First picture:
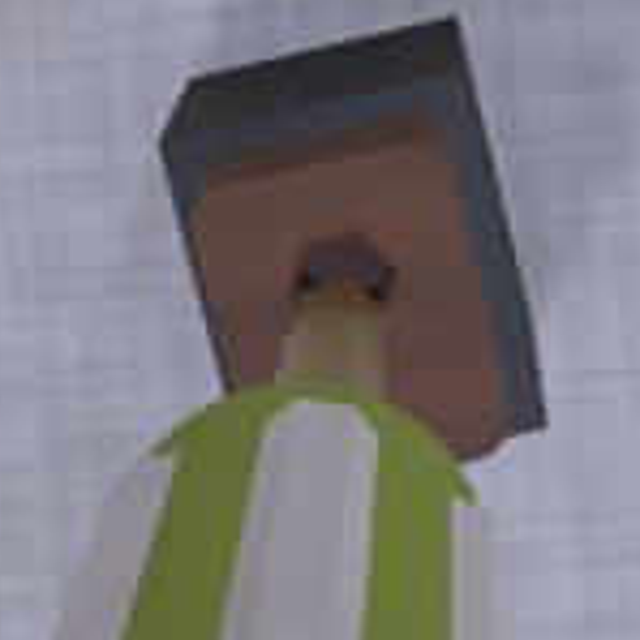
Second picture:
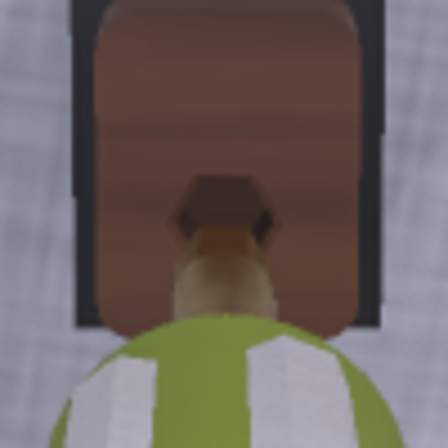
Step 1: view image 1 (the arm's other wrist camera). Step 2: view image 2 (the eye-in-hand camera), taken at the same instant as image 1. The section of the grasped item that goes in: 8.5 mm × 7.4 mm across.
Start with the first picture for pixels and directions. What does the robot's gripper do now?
It's lined up and straight, so guide it straight in.
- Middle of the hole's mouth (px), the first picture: (342, 282)
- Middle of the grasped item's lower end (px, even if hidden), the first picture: (338, 323)
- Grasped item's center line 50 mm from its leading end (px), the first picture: (304, 548)
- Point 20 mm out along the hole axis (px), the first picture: (334, 348)
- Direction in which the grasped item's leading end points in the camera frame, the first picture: [0.01, -0.16, 0.99]
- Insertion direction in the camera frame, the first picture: [0.01, -0.16, 0.99]
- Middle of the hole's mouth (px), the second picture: (224, 223)
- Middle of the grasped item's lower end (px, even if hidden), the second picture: (223, 265)
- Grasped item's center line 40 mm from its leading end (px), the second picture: (225, 425)
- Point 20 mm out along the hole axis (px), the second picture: (223, 287)
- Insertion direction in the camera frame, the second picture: [0.00, -0.21, 0.98]
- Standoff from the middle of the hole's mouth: 13.2 mm
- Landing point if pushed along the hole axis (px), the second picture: (223, 224)
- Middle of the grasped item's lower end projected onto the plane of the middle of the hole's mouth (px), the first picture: (343, 280)
